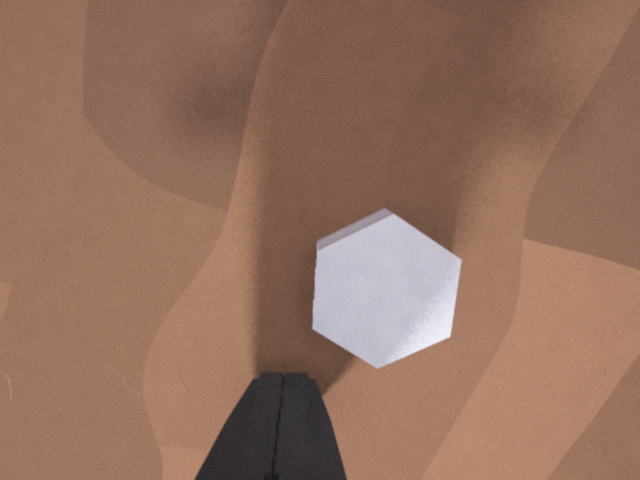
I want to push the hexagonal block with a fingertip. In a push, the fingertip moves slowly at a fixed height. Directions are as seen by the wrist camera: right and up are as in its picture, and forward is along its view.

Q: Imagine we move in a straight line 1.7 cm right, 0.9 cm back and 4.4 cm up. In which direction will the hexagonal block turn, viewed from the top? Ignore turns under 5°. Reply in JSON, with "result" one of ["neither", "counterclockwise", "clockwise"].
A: {"result": "clockwise"}

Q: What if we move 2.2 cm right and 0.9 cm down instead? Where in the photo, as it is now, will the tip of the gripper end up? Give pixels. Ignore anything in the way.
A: (351, 424)
